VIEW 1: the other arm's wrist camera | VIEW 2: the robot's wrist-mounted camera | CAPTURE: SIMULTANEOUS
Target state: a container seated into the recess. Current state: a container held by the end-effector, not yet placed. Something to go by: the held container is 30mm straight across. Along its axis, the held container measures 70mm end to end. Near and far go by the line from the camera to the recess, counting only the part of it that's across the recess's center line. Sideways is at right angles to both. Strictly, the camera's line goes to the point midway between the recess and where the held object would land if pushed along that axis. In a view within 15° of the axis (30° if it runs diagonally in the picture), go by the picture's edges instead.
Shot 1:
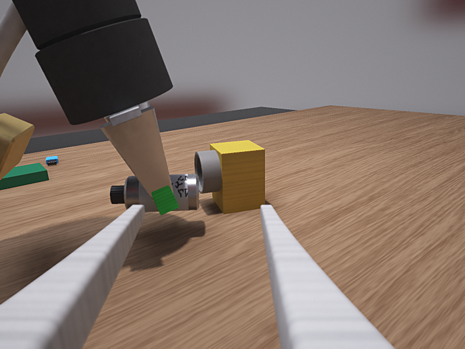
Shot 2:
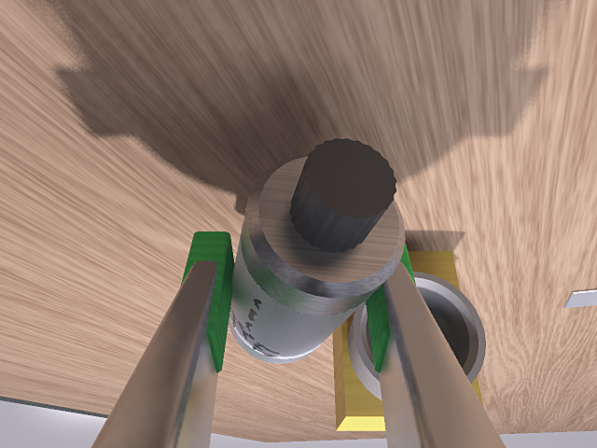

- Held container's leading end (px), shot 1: x=198, y=191
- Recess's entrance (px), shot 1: x=198, y=172
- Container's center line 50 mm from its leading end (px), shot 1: x=137, y=194
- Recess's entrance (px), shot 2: x=418, y=331
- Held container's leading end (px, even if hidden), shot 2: x=278, y=312
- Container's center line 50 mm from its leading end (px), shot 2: x=320, y=234
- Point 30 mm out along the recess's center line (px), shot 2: x=447, y=294
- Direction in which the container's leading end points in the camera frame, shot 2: [-0.20, 0.48, 0.86]
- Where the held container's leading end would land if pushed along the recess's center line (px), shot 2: x=279, y=322
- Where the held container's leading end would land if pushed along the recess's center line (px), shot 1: x=209, y=190

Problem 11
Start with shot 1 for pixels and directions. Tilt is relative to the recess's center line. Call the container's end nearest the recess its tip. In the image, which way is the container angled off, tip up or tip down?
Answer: Tip down

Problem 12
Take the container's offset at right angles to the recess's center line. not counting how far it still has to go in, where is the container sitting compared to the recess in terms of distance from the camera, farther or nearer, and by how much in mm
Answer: nearer, 39.5 mm

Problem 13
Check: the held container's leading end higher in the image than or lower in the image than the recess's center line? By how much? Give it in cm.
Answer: Lower, 1.67 cm

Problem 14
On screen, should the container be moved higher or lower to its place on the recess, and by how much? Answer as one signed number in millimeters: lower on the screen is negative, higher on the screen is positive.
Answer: +16.7 mm

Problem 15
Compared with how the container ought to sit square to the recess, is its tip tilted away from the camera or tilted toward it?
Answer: Toward it

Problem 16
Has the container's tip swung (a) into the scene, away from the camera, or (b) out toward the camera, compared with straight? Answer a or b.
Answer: b
